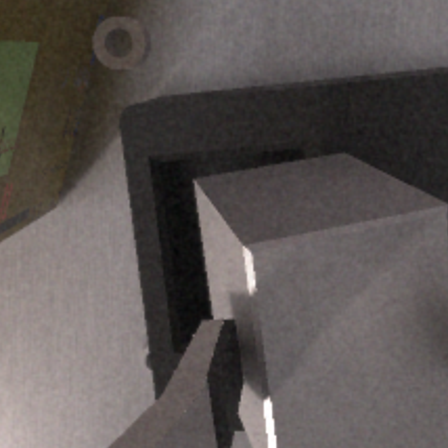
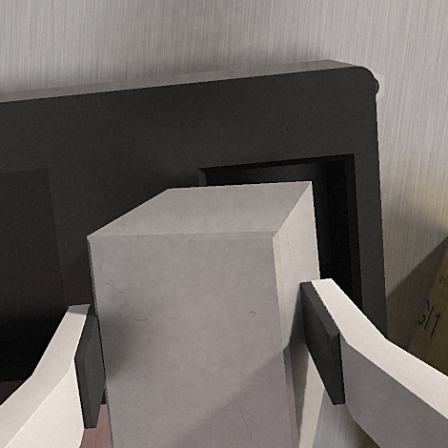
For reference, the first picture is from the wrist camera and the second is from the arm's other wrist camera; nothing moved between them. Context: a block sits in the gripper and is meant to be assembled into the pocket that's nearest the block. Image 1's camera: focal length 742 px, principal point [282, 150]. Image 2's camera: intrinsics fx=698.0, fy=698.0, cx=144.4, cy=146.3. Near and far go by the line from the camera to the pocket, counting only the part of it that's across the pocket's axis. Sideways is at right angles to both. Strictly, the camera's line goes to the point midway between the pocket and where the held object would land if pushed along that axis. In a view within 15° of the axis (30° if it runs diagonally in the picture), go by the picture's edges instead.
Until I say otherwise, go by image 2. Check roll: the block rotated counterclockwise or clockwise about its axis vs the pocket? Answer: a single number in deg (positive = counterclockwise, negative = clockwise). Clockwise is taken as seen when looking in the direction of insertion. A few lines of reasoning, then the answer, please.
Across its leading end, its midline runs from [182, 276] to [316, 275]
Matched to the pocket, that would run from [182, 275] to [316, 276]
So it's rolled about 1° counterclockwise
So: +1

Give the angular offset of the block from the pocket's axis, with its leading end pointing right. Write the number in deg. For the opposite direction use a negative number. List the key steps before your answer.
Leading end at [247, 276]
50 mm back along its center line: [193, 356]
If it were straight, that would be at [278, 375]
The difference has a component of 72.4 px left
At about 5.52 px/mm, that's 72.4 / 5.52 = 13.1 mm
Its tail end leans asin(13.1 / 50) = 15° that way, so its leading end points right
So: +15

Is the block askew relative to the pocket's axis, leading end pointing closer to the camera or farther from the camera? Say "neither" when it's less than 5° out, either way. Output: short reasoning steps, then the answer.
Leading end at [247, 276]
50 mm back along its center line: [193, 356]
If it were straight, that would be at [278, 375]
The difference has a component of 40.4 px closer to the camera
At about 5.21 px/mm, that's 40.4 / 5.21 = 7.8 mm
Its tail end leans asin(7.8 / 50) = 9° that way, so its leading end points farther from the camera
So: Farther
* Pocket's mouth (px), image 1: [240, 249]
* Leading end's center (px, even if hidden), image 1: [281, 260]
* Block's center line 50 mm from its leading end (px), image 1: [359, 352]
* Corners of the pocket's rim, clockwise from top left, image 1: [157, 163], [303, 148], [322, 333], [180, 345]
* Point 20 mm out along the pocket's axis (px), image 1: [232, 272]
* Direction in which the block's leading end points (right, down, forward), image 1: [-0.27, -0.17, 0.95]
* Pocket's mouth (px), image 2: [282, 255]
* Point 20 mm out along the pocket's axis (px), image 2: [295, 282]
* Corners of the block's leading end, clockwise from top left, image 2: [173, 191], [308, 184], [324, 364], [191, 359]
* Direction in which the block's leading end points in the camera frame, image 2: [0.33, -0.12, 0.94]
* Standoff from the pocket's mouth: 13.5 mm
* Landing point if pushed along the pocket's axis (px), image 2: [241, 258]
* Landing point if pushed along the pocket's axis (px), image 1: [283, 245]

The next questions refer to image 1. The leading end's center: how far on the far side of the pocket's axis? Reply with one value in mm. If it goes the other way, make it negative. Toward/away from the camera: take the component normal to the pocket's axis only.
-3.5

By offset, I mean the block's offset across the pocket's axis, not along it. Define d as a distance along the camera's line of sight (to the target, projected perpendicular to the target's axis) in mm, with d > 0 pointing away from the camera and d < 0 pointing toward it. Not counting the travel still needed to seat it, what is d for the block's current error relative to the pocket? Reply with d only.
-3.5
